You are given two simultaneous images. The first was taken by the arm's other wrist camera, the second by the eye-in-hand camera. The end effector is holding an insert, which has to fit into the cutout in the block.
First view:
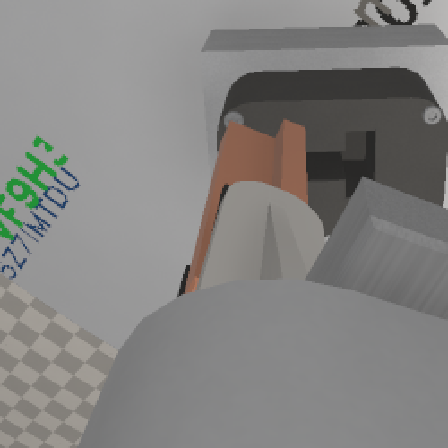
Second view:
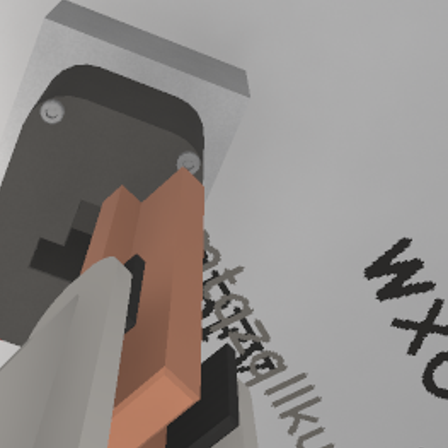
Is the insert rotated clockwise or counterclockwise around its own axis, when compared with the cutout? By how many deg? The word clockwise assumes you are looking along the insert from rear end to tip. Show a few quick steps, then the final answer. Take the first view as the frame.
Across its tip, its midline runs from [227, 131] to [288, 155]
Matched to the cutout, that would run from [225, 143] to [291, 142]
So it's rolled about 25° clockwise
Answer: Clockwise, 25 degrees
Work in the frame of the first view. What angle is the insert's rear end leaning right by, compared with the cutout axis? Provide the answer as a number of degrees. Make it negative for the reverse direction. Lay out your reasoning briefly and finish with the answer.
Tip at [258, 143]
20 mm back along its center line: [254, 176]
If it were straight, that would be at [254, 175]
The difference has a component of 0.0 px left
At about 4.04 px/mm, that's 0.0 / 4.04 = 0.0 mm
Its rear end leans asin(0.0 / 20) = 0° that way
Answer: 0
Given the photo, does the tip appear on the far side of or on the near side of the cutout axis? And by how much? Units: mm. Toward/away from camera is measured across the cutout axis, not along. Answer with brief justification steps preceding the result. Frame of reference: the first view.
The first view: tip at [258, 143], cutout at [337, 166]
The second view: tip at [163, 202], cutout at [85, 245]
Let g be the gap along the axis, d the offset away from the first view's camera, and s the offset to the right in the first view
s ≈ -22.5 mm
In the first view it looks -9.2 mm out along the axis: 0.44 g + 0.89 d + 0.12 s = -9.2
In the second view it looks -13.9 mm out along the axis: 0.48 g - 0.07 d + 0.87 s = -13.9
Solving: g = 10.0 mm, d = -12.3 mm
Answer: Near side, 12.3 mm
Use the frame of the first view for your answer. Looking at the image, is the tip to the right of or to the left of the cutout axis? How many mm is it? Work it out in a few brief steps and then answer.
Tip at [258, 143], cutout at [337, 166]
Gap along the axis ≈ 10.1 mm
Pushed straight in, it lands at [260, 129]
Its miss has a component of 76.9 px left
Scale that way ≈ 3.43 px/mm
Offset = 76.9 / 3.43 = 22.4 mm
Answer: Left, 22.4 mm
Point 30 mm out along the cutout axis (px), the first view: [345, 216]
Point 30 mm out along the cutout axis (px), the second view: [63, 314]
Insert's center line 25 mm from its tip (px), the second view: [155, 256]
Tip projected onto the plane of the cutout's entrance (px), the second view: [165, 184]
